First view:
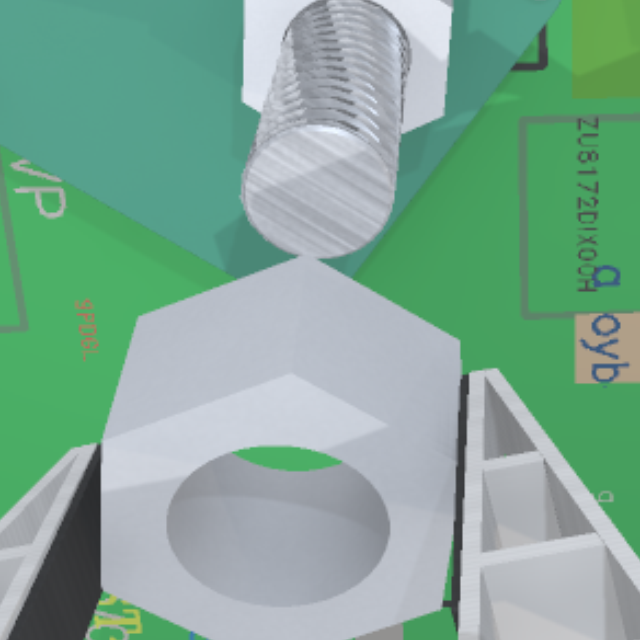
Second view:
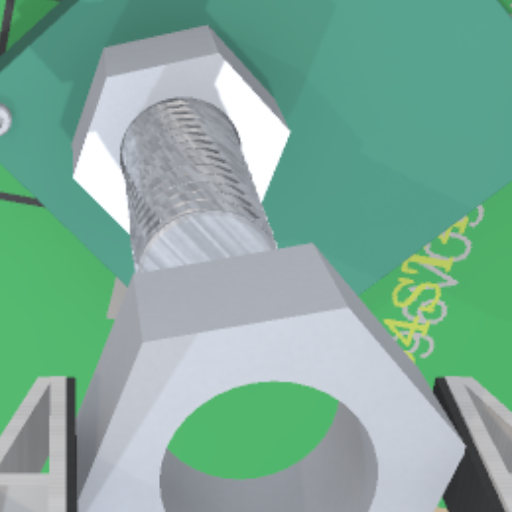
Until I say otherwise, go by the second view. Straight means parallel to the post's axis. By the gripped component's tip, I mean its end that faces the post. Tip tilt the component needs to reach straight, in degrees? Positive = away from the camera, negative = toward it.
-5°
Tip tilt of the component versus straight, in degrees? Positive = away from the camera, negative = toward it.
+5°
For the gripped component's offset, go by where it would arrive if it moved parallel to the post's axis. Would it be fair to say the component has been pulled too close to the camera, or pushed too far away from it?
pulled
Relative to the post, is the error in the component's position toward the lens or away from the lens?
Toward the lens
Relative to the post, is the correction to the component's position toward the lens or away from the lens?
Away from the lens
